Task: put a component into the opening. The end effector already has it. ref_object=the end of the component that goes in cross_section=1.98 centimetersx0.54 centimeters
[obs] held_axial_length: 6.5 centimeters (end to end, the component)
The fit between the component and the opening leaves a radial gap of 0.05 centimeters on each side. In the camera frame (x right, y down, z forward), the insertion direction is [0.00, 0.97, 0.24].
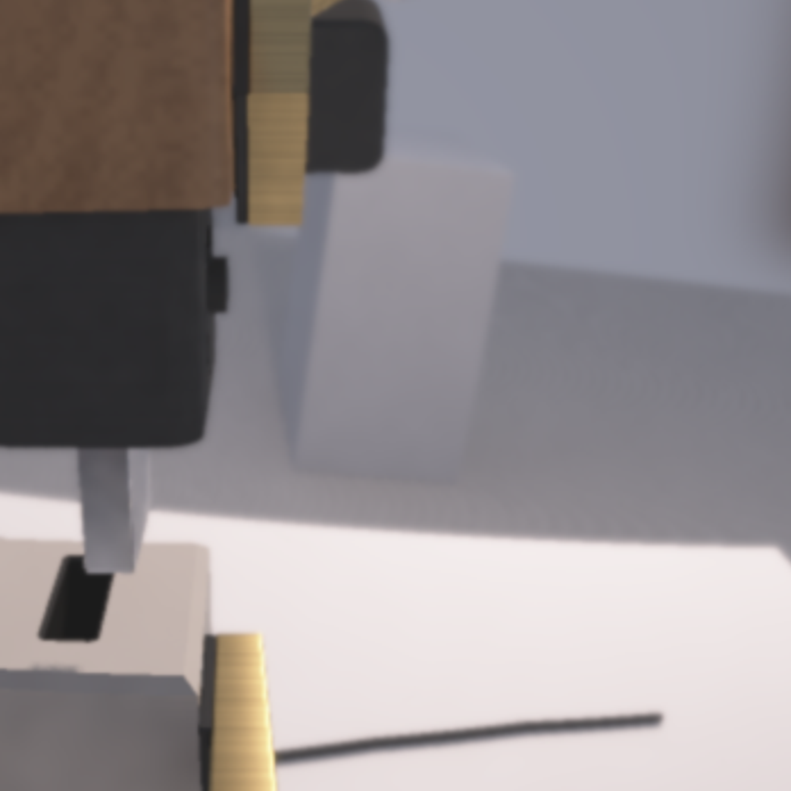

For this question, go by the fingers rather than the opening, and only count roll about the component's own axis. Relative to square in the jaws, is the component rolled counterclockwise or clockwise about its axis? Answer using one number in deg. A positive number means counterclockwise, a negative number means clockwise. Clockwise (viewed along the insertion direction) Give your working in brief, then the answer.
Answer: Across its tip, its midline runs from (98, 538) to (143, 538)
Square in the fingers, that would run from (98, 538) to (143, 538)
So it's rolled about 0°
So: 0
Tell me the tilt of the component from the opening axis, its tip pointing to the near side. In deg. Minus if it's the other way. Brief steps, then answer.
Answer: If it were straight, the component would be seen about 62° from end-on
It's seen about 66° from end-on
Its rear end leans 66 - 62 = 4° to the far side, so its tip points to the near side
So: 4
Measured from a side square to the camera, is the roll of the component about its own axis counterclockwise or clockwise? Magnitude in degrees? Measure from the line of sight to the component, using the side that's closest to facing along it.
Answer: 8° clockwise
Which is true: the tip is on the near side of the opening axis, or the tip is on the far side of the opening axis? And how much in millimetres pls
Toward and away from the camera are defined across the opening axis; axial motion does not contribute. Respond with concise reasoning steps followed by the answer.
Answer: Tip at (120, 538), opening at (79, 595)
Gap along the axis ≈ 14.4 mm
Pushed straight in, it lands at (127, 641)
Its miss has a component of 48.6 px to the near side
Scale that way ≈ 4.18 px/mm
Offset = 48.6 / 4.18 = 11.6 mm
So: 11.6 mm to the near side
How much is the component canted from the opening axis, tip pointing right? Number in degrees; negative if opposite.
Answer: 0
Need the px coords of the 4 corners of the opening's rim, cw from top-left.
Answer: (67, 556), (113, 557), (93, 639), (41, 637)
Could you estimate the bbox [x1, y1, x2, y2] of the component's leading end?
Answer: [86, 507, 150, 573]
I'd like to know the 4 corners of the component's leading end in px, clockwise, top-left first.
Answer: (109, 507), (150, 507), (134, 573), (86, 572)
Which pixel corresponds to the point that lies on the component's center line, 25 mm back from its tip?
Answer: (109, 327)
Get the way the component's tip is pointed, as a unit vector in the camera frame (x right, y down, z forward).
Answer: [0.02, 0.99, 0.17]
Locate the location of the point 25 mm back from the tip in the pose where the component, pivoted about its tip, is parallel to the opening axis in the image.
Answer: (111, 332)
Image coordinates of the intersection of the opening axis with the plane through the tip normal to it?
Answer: (72, 497)
